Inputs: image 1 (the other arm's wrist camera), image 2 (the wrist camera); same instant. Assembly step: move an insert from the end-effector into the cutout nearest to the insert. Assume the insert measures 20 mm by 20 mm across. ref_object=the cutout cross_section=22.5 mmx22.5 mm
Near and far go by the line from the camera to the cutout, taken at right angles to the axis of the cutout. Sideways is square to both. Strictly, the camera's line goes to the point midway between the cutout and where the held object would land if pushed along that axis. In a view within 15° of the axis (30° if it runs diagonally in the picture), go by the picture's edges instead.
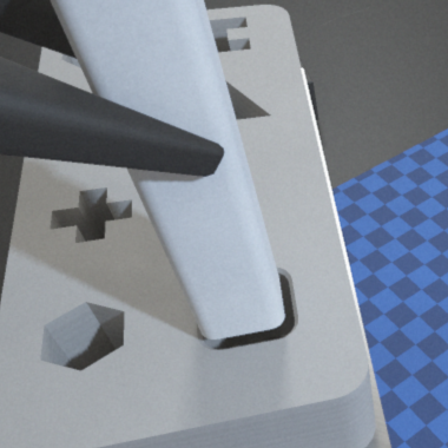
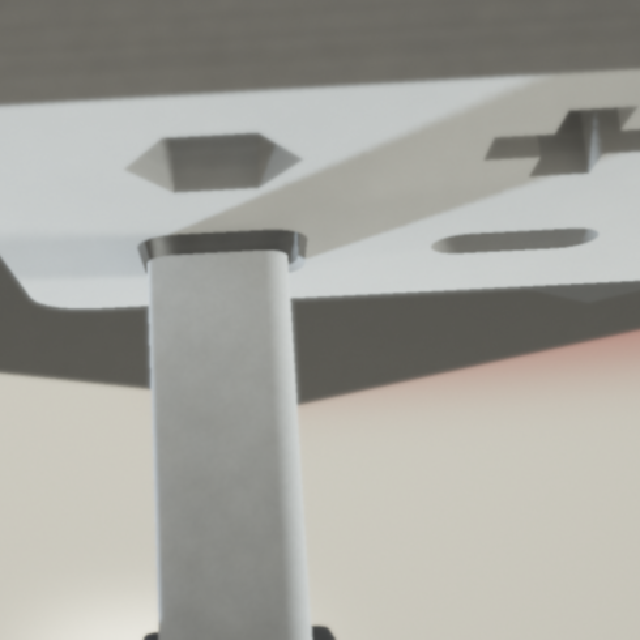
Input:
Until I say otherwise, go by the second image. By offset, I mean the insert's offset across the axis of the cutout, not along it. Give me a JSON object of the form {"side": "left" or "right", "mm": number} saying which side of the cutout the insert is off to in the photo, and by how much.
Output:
{"side": "left", "mm": 0.8}
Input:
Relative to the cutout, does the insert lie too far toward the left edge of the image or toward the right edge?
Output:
It lies too far toward the left edge.
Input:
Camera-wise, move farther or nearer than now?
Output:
Farther
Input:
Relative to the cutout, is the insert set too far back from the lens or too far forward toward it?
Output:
Too far forward toward the lens, 0.8 mm.
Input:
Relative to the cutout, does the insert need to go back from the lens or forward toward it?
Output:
Back from the lens, 0.8 mm.
